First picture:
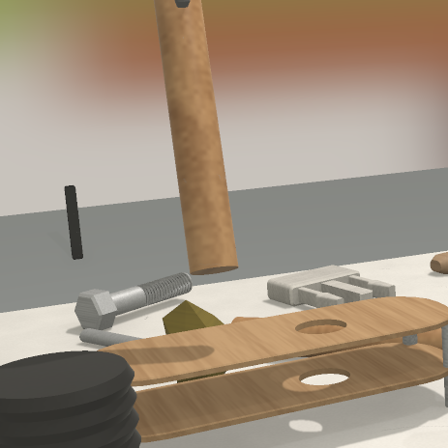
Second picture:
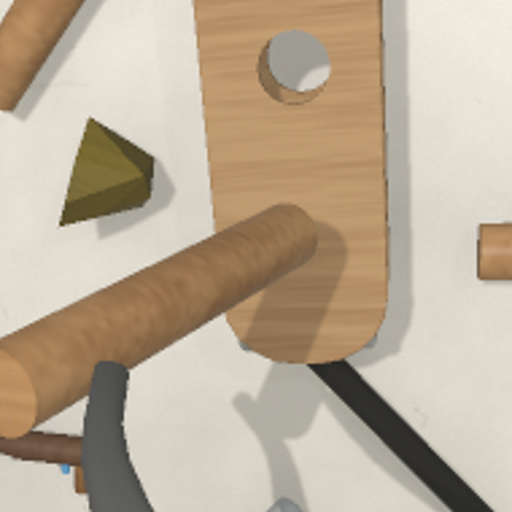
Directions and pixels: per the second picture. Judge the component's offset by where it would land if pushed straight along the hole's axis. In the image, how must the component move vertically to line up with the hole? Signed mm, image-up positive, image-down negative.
+31.3 mm

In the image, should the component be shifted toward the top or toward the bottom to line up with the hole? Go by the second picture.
Toward the top

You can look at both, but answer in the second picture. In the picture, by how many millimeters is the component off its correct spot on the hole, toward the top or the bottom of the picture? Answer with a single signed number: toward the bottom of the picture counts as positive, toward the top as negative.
+31.3 mm

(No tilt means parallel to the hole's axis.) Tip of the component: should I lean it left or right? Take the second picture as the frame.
Left.

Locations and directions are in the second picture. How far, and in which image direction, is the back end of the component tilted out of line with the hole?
20° to the left

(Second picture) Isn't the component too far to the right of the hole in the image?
Yes

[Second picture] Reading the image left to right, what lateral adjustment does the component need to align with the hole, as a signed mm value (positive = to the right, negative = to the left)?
-2.3 mm
